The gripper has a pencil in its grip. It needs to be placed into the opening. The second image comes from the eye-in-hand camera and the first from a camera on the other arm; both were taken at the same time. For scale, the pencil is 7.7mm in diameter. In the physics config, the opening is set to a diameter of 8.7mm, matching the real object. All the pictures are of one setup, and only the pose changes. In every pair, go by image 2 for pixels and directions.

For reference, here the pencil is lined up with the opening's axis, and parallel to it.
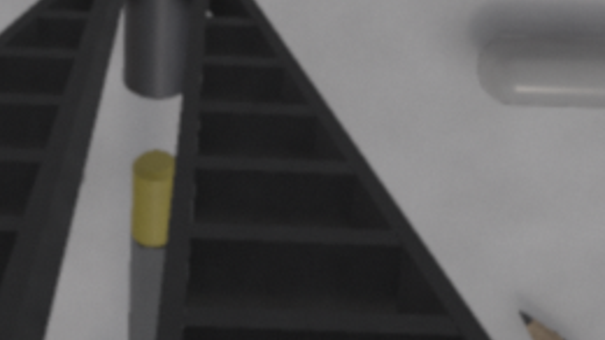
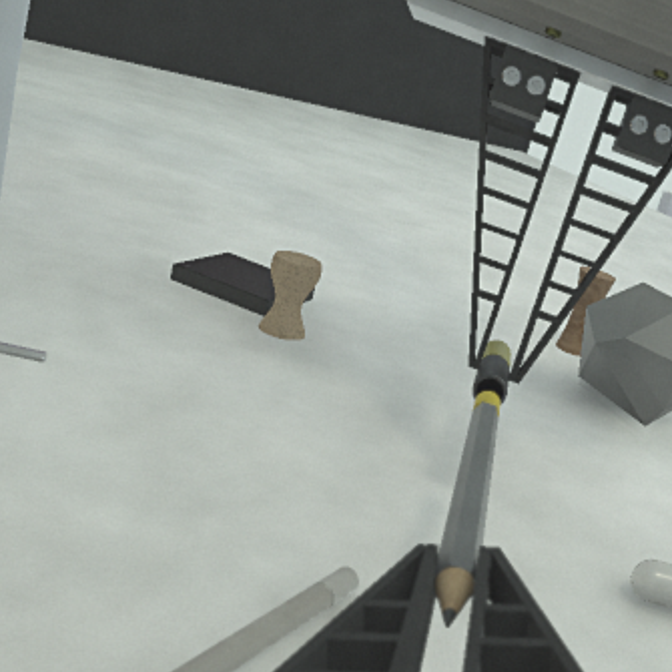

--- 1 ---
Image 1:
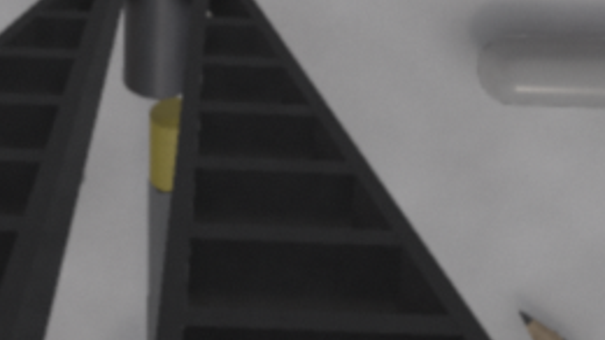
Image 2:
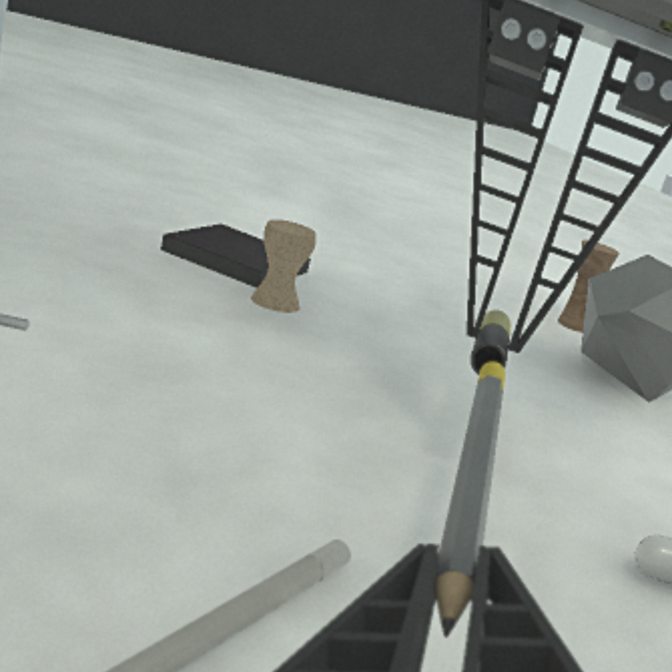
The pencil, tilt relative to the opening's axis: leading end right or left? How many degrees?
right, 1°
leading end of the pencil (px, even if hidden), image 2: (492, 373)
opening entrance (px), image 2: (488, 360)

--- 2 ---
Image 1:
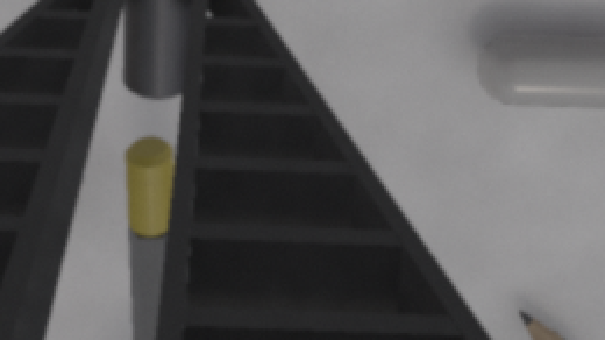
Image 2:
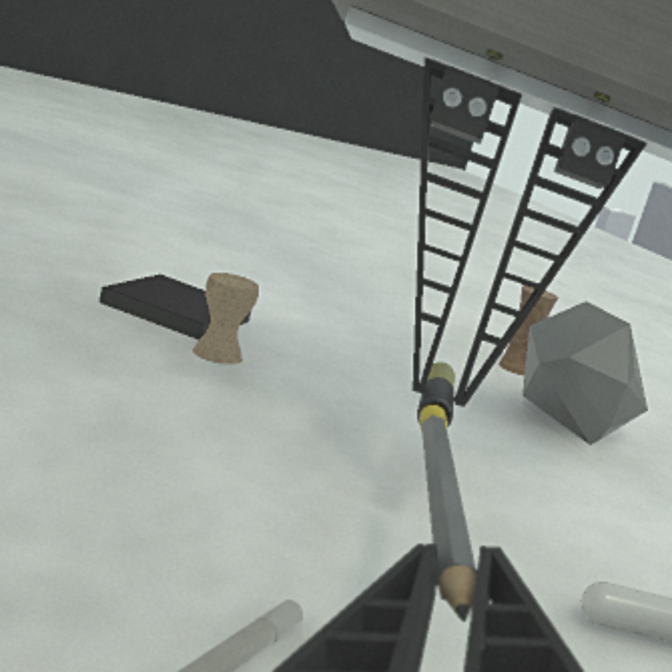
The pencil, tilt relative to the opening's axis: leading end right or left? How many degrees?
left, 4°
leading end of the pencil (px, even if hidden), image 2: (432, 416)
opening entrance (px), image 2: (434, 415)

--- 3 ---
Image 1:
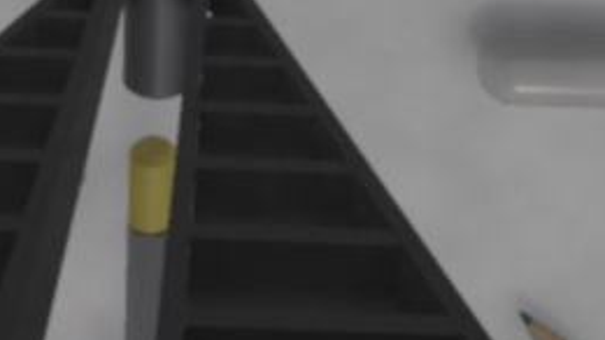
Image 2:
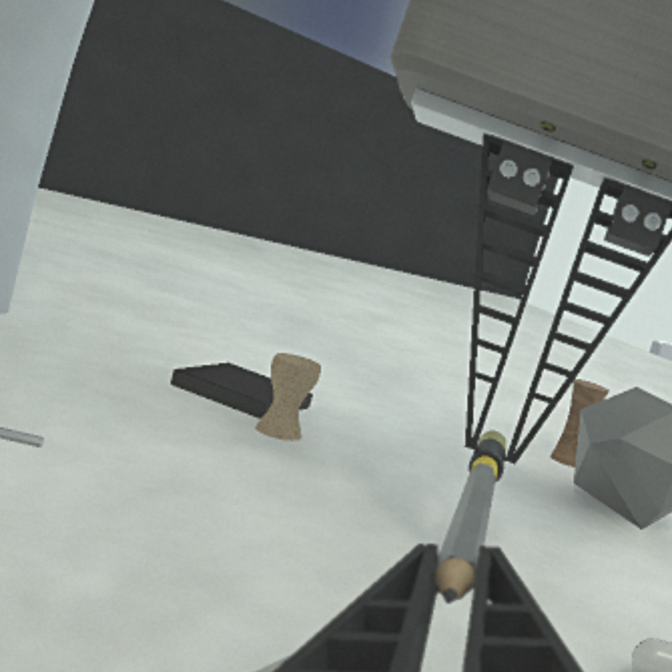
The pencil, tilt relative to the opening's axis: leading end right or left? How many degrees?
0°
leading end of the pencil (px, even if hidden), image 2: (485, 468)
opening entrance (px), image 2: (486, 468)

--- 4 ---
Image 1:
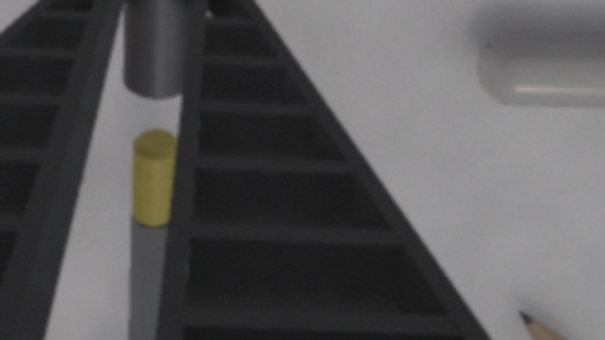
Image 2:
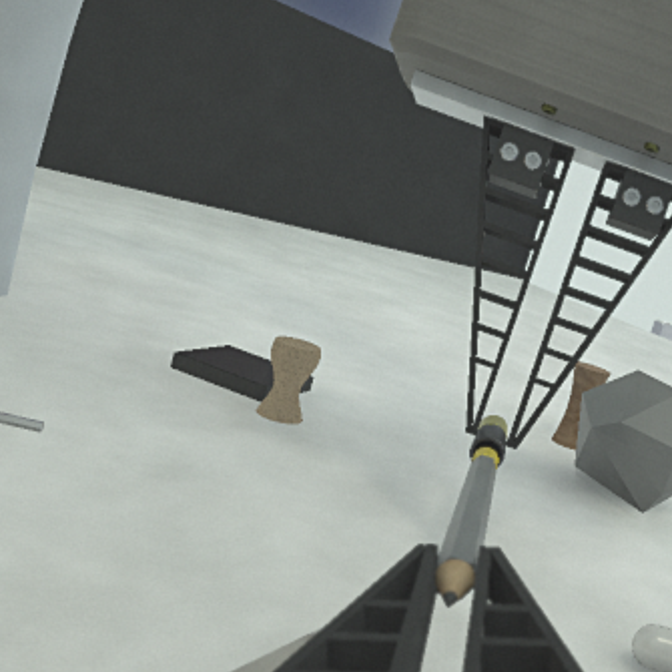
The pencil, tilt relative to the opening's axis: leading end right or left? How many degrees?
0°
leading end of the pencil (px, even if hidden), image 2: (485, 459)
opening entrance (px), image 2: (487, 453)

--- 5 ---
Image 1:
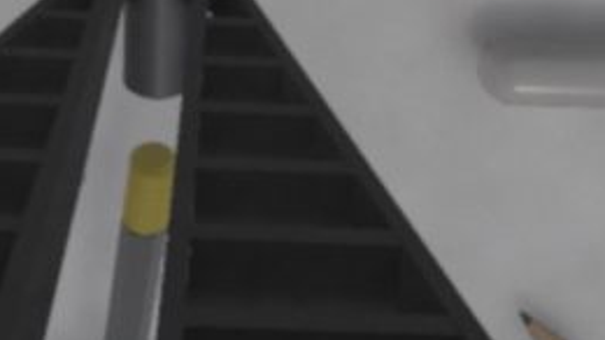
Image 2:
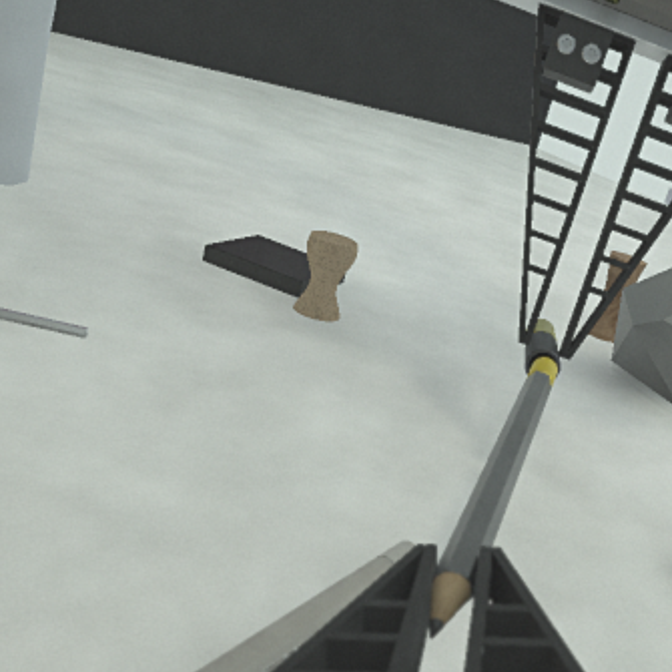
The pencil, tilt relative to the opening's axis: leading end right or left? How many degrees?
right, 8°
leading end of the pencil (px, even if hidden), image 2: (545, 368)
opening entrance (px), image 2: (542, 366)
